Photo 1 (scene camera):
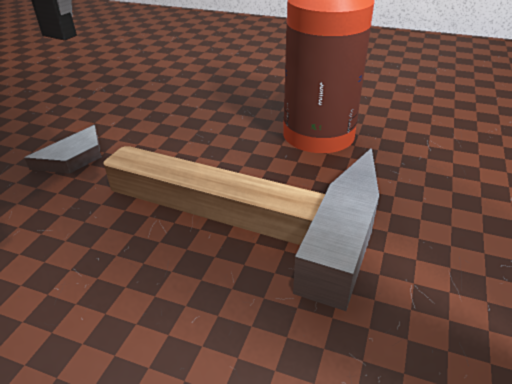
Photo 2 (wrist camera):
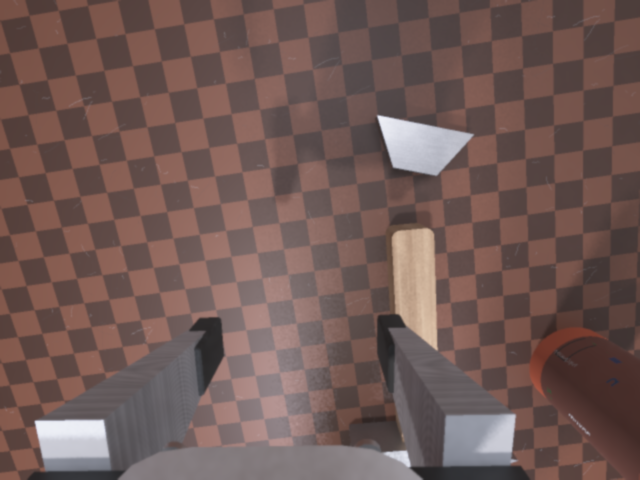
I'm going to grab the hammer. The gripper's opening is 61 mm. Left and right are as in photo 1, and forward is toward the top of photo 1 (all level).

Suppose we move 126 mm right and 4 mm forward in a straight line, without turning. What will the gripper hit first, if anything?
Nothing
